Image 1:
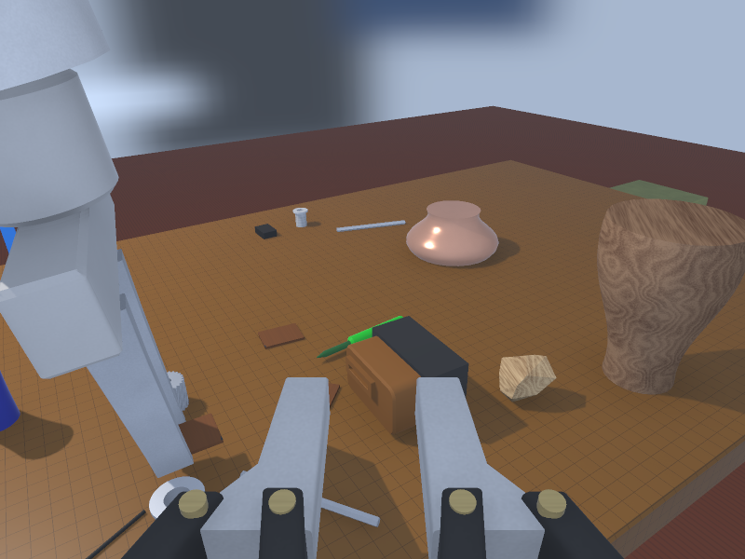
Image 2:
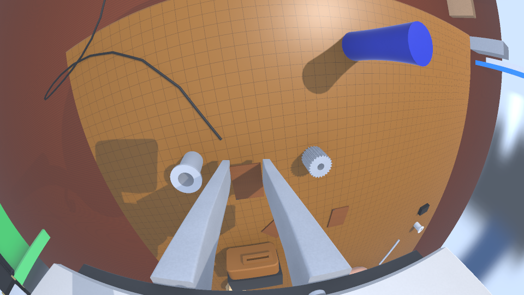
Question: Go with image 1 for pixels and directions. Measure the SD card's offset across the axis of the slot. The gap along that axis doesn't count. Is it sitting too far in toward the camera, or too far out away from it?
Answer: Too far out away from it

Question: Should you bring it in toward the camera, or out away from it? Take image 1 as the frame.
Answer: In toward the camera

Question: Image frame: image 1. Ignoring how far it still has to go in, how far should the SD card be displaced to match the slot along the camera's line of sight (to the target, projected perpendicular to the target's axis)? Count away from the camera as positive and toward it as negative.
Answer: -4 mm
